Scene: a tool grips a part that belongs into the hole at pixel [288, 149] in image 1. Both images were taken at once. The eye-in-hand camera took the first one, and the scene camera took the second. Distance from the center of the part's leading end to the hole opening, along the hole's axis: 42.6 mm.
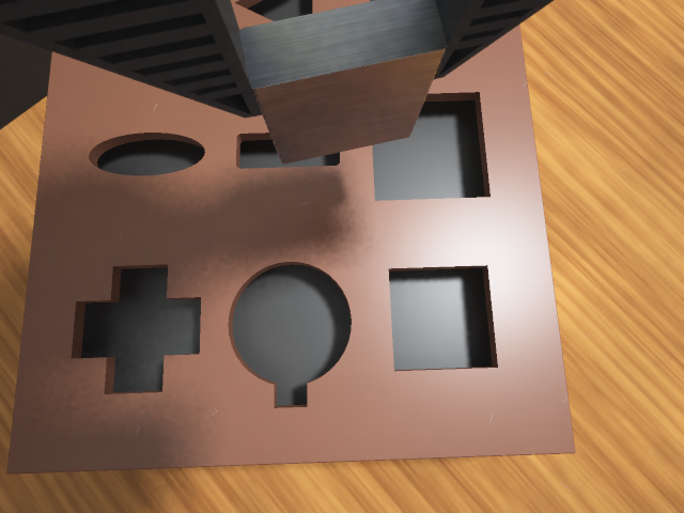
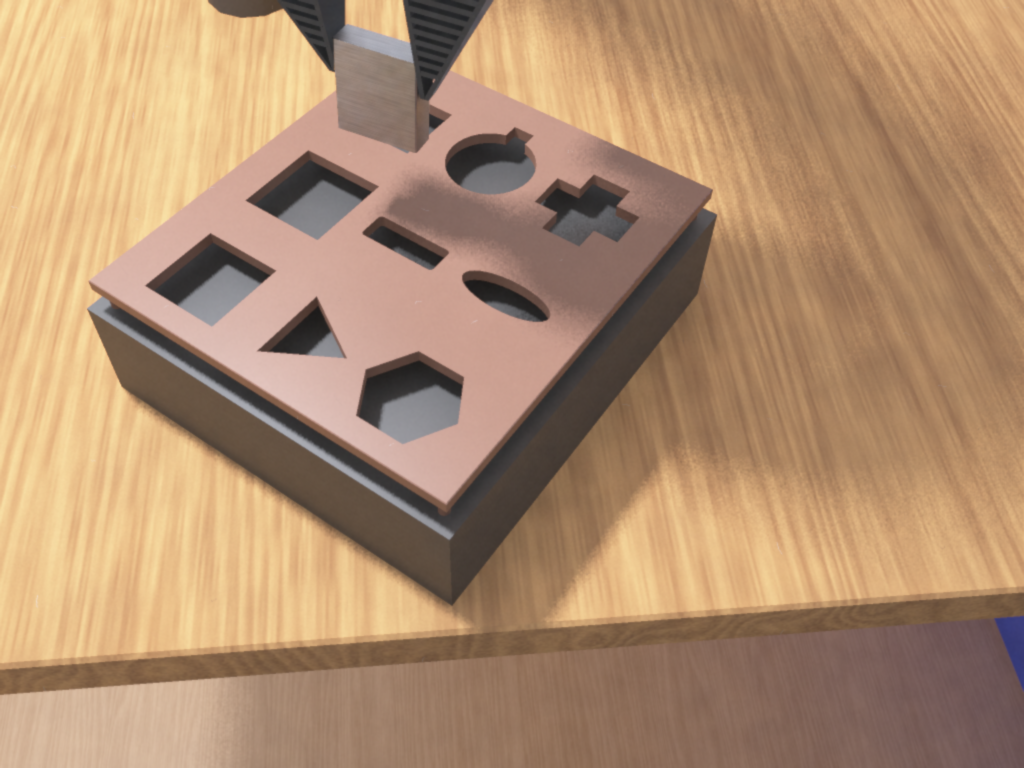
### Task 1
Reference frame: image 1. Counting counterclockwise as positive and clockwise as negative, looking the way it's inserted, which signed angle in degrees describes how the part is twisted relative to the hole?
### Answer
10.8°
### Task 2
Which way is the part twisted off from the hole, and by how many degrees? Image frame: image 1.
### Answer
Counterclockwise, 10.8°
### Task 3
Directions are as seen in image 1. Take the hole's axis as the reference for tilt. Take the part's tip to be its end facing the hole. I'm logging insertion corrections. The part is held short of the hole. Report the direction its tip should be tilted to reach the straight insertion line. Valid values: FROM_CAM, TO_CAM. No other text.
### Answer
TO_CAM
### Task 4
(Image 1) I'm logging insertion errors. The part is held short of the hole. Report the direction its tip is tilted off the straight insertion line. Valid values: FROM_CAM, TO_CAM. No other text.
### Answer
FROM_CAM
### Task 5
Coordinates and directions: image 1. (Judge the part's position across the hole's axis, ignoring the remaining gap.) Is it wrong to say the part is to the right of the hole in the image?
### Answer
No
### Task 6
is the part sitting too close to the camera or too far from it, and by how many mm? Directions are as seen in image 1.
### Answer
too close to the camera, 17.0 mm
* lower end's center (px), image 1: [342, 130]
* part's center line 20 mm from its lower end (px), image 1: [342, 96]
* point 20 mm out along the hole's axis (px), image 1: [281, 124]
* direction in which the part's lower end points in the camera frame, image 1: [0.00, 0.12, 0.99]
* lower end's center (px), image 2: [383, 132]
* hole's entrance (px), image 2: [405, 242]
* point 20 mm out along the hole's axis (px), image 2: [403, 209]
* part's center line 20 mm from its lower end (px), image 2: [382, 93]
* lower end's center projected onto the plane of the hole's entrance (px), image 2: [390, 205]
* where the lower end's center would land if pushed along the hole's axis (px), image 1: [342, 183]
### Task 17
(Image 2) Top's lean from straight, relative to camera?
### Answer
3.4° away from the camera.
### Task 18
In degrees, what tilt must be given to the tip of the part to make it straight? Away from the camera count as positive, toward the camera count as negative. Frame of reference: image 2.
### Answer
+3.4°
